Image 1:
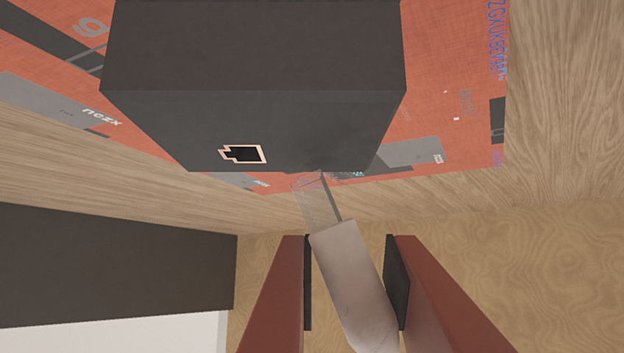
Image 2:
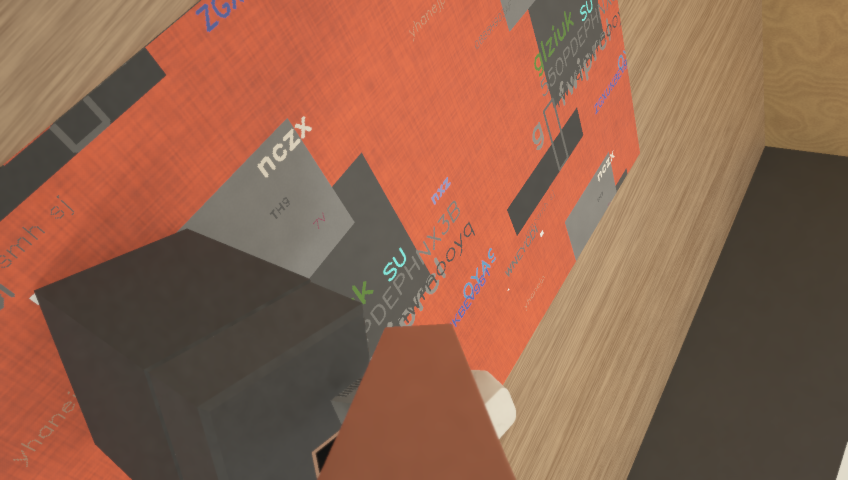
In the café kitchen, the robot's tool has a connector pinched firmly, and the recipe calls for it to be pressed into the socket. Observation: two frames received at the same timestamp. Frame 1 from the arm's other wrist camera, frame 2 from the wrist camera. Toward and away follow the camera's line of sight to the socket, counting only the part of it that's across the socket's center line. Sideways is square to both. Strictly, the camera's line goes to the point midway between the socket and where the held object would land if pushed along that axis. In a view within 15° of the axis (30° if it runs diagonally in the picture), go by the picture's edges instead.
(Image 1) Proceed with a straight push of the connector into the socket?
Not yet. Swing the connector's tail end 21° left and 2° farther from the camera, pivoting on its tip. Shift the connector 0.0171 m left and 0.0023 m closer to the camera. Then push it straight in.
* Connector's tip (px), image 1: [309, 178]
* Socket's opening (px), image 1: [246, 154]
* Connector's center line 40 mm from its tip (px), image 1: [369, 324]
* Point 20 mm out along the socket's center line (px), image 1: [242, 229]
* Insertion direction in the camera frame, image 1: [0.00, -0.96, 0.28]
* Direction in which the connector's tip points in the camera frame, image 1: [-0.37, -0.89, 0.26]
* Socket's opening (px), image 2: [334, 449]
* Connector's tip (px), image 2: [352, 398]
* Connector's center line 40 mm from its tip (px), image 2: [470, 412]
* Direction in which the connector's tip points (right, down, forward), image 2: [-0.68, 0.11, 0.72]
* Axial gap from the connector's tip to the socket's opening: 0.0055 m
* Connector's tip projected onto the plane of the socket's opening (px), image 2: [337, 390]
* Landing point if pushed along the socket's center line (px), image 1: [309, 159]
